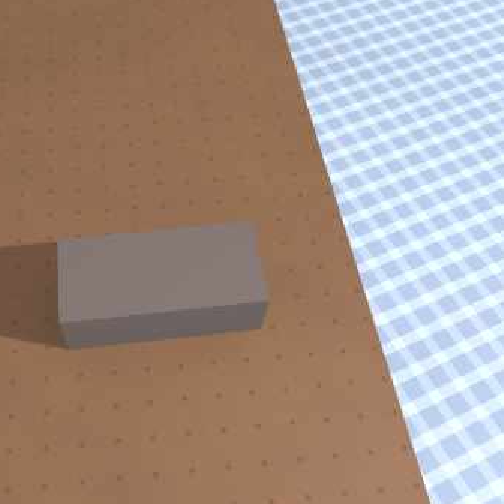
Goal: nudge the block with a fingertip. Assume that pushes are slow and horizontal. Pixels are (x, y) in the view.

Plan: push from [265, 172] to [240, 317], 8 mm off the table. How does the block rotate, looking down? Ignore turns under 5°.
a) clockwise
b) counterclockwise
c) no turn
a

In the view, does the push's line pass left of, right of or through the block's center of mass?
Right of it

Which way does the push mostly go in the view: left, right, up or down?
down
